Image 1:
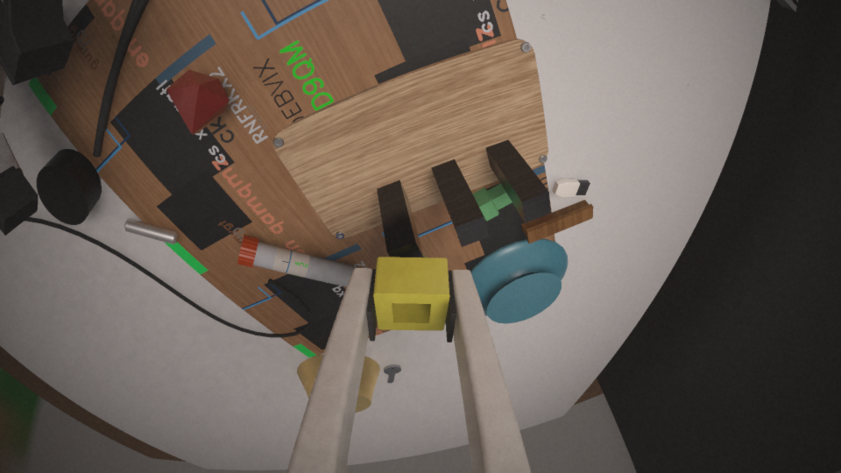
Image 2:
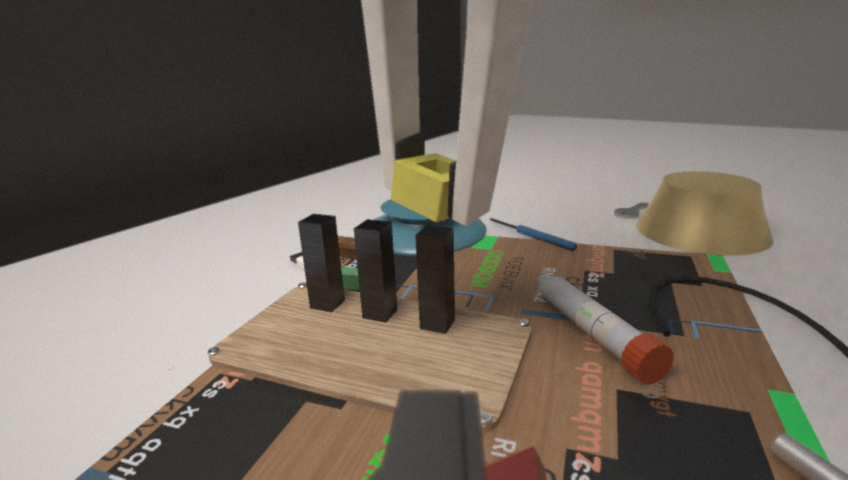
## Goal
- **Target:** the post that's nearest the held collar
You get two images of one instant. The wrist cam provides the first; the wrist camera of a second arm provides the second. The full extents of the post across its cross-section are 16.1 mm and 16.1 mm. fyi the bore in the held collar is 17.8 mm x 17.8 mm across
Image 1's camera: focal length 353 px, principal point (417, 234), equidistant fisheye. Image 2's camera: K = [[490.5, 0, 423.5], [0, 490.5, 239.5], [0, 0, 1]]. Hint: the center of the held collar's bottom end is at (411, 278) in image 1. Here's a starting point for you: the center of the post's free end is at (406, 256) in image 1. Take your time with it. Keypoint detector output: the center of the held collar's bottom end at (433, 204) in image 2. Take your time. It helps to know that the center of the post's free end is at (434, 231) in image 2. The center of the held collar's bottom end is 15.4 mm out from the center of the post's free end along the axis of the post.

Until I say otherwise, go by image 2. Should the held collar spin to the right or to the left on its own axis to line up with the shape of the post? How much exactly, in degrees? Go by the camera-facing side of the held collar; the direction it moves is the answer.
right, 19.5°

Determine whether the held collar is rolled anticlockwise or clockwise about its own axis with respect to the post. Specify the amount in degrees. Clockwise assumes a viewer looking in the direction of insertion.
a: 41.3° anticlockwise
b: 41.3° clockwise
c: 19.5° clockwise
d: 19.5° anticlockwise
c

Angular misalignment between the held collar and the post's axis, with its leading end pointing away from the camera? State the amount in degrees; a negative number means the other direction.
4.4

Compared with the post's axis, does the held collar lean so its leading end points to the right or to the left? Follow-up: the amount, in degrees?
left, 10.1°

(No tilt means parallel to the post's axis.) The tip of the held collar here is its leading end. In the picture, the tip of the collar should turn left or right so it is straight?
right

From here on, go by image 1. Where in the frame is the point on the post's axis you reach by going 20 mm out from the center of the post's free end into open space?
(412, 285)

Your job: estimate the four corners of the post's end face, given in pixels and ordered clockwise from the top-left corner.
(387, 252), (415, 241), (425, 260), (397, 270)

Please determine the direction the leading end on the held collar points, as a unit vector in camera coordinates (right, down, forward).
[0.00, -0.72, 0.69]

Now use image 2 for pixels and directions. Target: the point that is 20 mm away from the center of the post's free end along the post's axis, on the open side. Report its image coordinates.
(433, 195)

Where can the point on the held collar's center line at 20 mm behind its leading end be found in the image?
(439, 168)

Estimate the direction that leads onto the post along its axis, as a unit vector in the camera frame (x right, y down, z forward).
[0.04, 0.93, 0.37]

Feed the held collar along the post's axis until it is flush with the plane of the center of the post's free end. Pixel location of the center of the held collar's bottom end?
(434, 231)

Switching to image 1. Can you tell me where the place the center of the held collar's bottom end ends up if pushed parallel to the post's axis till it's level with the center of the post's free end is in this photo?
(407, 256)
